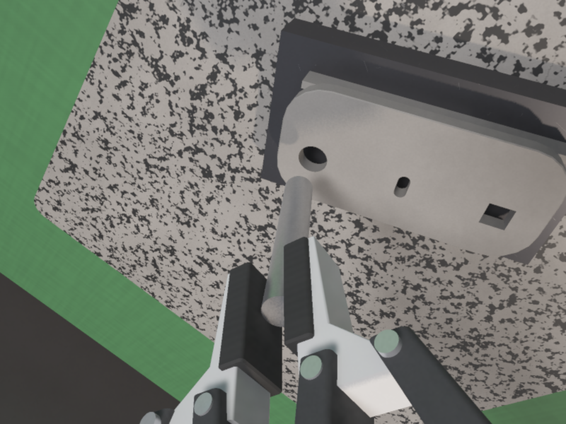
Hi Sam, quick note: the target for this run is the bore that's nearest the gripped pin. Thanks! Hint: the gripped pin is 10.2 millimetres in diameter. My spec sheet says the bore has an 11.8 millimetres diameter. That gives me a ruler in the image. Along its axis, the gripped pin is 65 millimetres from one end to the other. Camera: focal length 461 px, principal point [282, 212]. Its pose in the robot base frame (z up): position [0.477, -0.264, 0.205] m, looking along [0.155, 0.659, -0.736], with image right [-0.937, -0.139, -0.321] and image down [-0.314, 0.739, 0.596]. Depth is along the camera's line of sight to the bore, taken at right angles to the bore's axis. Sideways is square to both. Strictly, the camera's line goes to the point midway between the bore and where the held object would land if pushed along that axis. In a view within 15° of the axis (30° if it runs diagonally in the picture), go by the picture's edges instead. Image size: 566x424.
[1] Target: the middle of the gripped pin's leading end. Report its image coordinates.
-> [298, 188]
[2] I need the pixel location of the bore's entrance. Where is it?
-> [312, 159]
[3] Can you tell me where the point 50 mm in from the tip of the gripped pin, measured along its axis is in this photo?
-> [287, 273]
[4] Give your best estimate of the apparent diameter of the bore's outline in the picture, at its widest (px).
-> 30 px
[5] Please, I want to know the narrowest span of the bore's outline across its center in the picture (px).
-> 24 px
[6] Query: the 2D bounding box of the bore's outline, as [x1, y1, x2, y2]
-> [298, 146, 327, 171]
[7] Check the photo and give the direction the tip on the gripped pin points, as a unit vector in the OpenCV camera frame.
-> [0.09, -0.51, 0.85]
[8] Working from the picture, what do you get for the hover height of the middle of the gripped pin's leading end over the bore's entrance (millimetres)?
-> 19 mm
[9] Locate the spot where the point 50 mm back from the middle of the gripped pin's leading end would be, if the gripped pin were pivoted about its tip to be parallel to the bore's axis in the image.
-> [247, 286]
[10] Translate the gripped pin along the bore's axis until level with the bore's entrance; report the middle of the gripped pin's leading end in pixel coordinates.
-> [313, 161]
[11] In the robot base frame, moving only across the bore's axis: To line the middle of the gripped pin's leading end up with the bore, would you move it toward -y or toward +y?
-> -y
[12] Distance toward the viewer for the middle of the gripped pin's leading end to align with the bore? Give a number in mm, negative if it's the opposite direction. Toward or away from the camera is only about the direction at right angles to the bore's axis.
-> 1
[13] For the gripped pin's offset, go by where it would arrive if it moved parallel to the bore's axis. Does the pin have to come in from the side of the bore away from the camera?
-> Yes
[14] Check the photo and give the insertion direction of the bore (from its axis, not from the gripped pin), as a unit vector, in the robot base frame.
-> [0.00, 0.00, -1.00]
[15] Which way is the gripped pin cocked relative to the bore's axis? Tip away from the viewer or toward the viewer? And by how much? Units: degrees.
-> away, 12.6°
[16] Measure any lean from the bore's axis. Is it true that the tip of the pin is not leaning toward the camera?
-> Yes
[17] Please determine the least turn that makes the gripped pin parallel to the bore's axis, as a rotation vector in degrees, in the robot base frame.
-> [-10, 12, 0]
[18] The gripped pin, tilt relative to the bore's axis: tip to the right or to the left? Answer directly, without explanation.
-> left
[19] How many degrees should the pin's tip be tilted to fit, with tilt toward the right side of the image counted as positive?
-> 9.3°
